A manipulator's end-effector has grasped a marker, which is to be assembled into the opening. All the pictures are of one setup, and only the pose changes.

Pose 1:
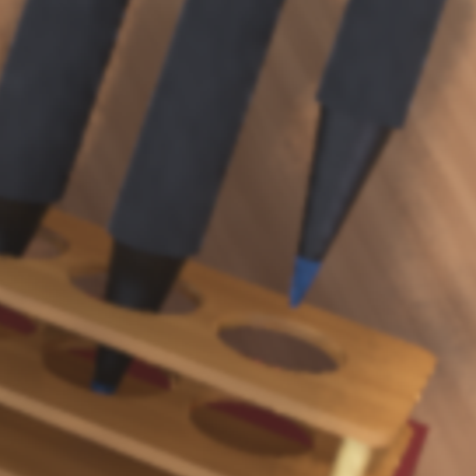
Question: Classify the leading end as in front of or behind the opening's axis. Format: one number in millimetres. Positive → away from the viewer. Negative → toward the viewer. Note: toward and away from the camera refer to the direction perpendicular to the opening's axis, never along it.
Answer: 0.0

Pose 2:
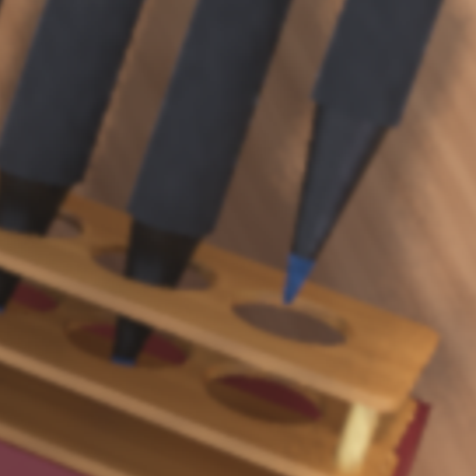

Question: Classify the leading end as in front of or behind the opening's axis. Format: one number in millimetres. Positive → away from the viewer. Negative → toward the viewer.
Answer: -8.0

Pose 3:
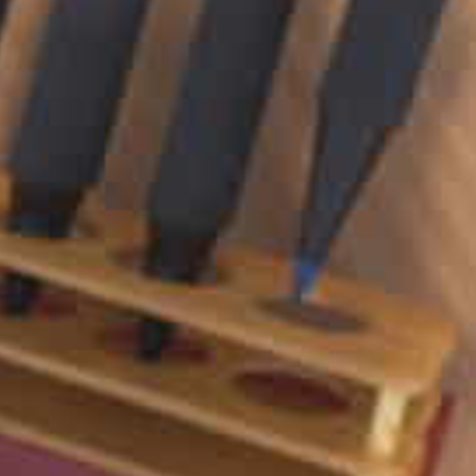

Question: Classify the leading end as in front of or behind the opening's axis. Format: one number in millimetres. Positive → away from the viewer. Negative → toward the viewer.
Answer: -7.6

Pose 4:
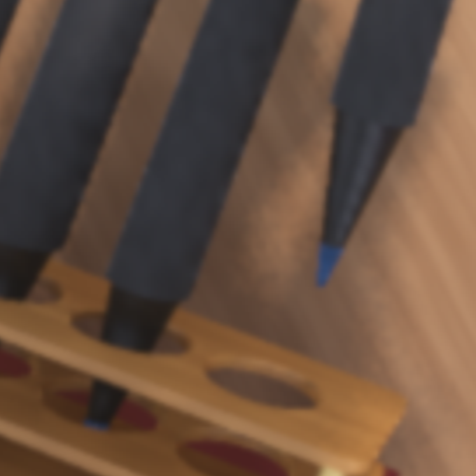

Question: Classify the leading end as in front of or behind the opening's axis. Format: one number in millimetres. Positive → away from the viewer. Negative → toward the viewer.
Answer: -0.8

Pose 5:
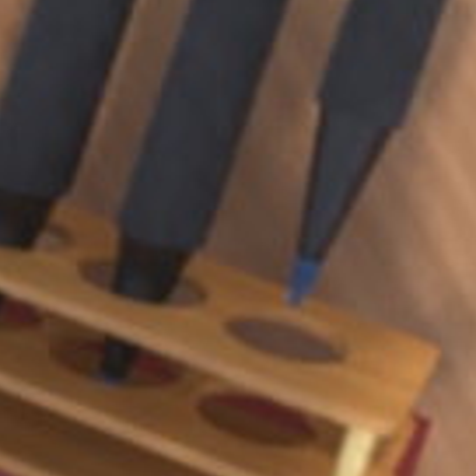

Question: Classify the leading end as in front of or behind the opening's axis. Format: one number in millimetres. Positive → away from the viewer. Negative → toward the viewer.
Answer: -2.1

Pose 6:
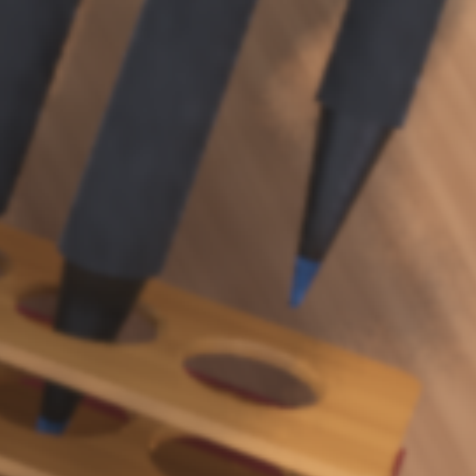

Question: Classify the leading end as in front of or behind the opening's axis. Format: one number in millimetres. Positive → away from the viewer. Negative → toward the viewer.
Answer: 15.2

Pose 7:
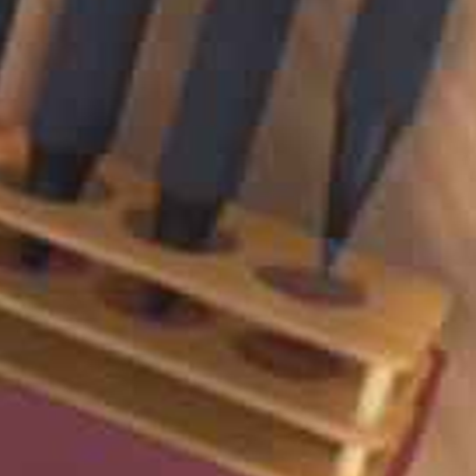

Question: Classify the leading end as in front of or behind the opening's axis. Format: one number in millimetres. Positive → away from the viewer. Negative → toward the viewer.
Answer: 2.1

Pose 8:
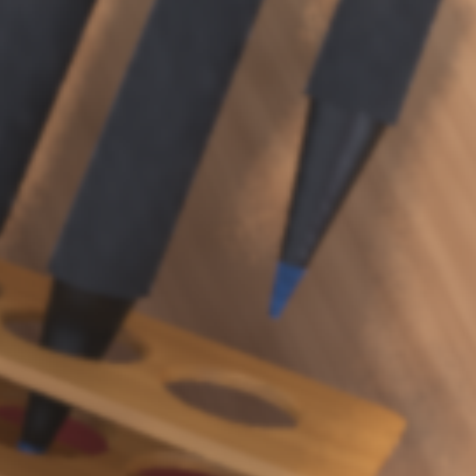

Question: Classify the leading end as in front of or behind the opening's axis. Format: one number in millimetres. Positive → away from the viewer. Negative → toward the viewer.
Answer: 2.5
